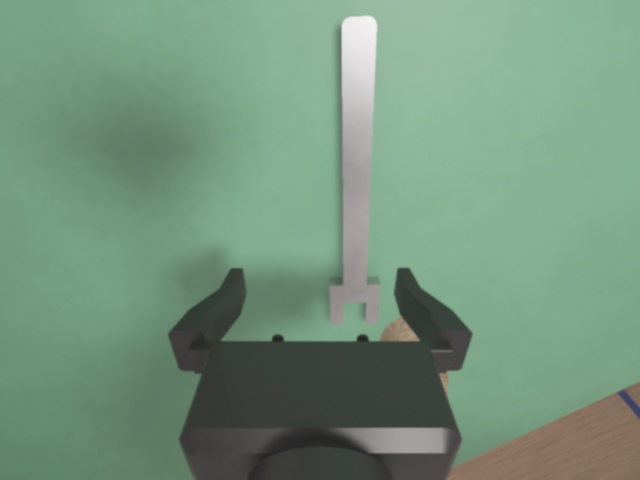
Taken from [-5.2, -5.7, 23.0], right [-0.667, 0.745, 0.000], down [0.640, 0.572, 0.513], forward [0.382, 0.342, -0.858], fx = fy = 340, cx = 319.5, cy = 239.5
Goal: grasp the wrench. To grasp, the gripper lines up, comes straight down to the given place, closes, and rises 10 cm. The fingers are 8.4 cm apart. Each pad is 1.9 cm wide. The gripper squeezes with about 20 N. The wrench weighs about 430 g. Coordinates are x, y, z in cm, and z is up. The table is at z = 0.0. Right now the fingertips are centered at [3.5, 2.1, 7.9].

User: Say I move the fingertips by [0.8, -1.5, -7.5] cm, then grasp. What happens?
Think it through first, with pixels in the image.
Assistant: Open fingertips: [240, 215] and [353, 215]
Their height above the table: 0.4 cm
Way in: a finger hits the wrench at [354, 229].
Answer: A finger hits the wrench on the way in.

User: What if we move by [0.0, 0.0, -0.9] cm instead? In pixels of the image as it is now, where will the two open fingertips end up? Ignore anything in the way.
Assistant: [248, 272] and [392, 271]

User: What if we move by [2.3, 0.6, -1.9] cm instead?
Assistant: [236, 290] and [367, 289]

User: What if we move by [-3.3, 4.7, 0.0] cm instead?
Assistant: [346, 291] and [493, 291]

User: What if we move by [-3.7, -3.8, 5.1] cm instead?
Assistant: [191, 252] and [429, 252]
